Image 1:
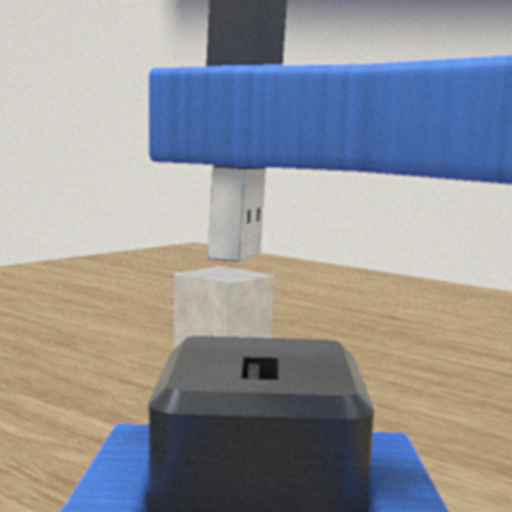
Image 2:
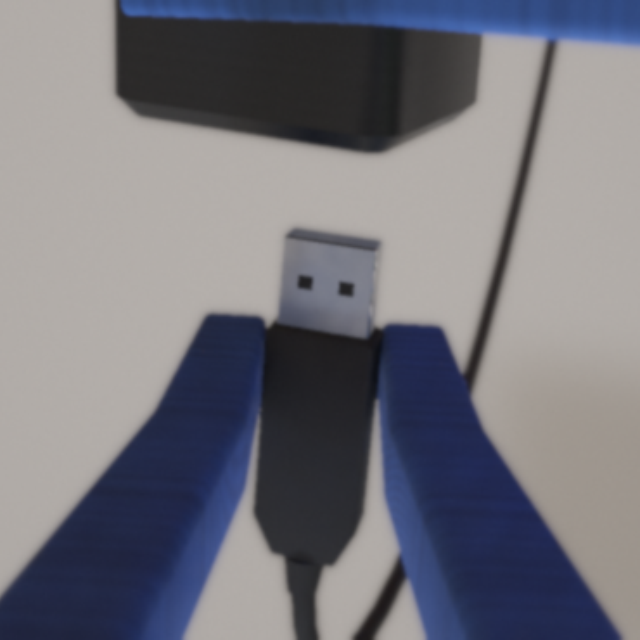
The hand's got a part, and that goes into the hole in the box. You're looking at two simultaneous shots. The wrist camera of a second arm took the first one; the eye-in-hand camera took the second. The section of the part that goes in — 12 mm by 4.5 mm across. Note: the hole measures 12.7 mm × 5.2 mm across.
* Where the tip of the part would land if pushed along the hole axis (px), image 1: [232, 367]
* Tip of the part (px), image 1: [235, 256]
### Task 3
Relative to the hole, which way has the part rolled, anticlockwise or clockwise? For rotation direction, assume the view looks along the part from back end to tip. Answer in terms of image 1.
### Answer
Clockwise
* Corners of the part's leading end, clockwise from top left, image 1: [206, 259], [230, 251], [261, 253], [239, 262]
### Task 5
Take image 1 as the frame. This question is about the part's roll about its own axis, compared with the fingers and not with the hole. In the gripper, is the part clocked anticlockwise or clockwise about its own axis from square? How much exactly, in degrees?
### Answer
13° anticlockwise
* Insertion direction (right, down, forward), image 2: [0.05, -0.95, -0.30]
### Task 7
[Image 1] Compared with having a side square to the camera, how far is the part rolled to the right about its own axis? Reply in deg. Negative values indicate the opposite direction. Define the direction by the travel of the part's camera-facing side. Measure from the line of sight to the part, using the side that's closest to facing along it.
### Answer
-14
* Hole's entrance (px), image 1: [260, 367]
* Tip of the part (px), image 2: [333, 237]
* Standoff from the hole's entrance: 15.6 mm
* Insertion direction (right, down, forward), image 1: [-0.03, 0.97, 0.24]
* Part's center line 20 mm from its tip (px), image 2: [320, 383]
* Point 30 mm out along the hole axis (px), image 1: [266, 148]
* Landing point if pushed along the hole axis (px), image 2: [340, 115]
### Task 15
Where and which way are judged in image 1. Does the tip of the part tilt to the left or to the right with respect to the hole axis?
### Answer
Left
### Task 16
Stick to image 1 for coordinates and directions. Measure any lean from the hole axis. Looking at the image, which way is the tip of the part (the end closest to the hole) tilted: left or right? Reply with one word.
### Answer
left
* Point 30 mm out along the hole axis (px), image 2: [314, 354]
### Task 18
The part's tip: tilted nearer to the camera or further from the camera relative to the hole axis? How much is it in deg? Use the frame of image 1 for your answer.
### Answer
1° nearer
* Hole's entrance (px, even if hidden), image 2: [326, 120]
